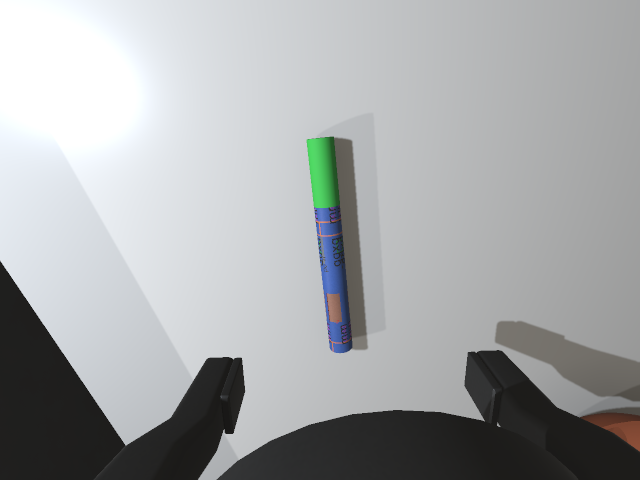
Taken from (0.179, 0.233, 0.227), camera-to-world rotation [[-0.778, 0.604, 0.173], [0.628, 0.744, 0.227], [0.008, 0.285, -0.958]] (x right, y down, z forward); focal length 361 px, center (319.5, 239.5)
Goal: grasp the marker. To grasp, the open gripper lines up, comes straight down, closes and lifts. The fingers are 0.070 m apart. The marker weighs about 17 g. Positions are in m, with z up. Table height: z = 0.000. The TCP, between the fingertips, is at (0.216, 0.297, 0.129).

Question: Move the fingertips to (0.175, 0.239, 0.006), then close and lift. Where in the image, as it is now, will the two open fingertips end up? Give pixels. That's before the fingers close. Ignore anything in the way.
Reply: (268, 137) and (387, 134)

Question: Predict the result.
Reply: It's held firmly, and lifts cleanly.
